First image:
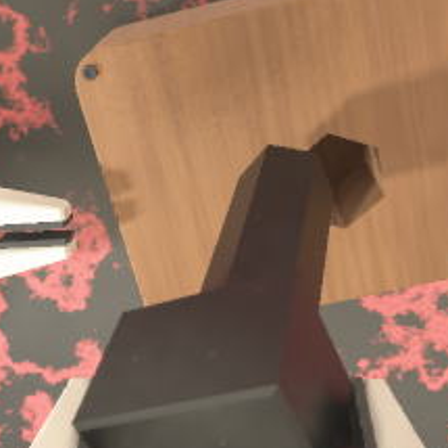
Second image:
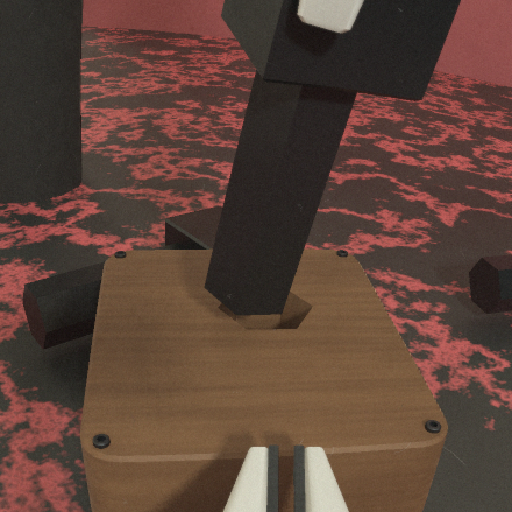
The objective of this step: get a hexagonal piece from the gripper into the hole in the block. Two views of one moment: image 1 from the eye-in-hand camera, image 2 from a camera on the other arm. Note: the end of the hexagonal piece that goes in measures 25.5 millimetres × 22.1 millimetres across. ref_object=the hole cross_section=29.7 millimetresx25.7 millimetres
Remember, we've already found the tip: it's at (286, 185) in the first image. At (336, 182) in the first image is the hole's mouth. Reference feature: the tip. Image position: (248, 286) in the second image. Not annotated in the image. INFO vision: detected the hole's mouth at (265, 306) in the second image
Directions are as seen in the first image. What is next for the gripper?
Swing the hexagonal piece's tail end 13.3° right and 6.7° to the near side, pivoting on its tip. Twist it 10.2° clockwise, as seen from its tail end. Shift the hexagonal piece 13 mm right and 9 mm to the far side. Then guide it straight in.

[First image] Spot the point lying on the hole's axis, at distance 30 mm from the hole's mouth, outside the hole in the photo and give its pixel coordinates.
(353, 221)

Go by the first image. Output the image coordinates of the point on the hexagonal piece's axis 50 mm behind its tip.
(259, 301)

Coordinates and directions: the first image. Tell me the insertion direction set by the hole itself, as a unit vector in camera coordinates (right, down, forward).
[0.02, -0.41, 0.91]

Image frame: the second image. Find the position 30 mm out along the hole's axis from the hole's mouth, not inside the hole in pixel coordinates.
(272, 216)

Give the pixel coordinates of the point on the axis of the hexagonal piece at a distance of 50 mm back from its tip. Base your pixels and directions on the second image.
(295, 126)

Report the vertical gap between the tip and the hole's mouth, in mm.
15 mm

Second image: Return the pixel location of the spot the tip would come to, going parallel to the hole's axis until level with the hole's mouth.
(245, 332)

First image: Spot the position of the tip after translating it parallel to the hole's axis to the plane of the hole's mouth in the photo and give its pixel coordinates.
(282, 168)

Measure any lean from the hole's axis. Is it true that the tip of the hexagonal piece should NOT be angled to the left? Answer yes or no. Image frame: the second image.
yes

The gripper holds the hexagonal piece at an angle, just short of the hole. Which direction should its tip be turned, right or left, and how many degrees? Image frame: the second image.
Right, 9.8 degrees
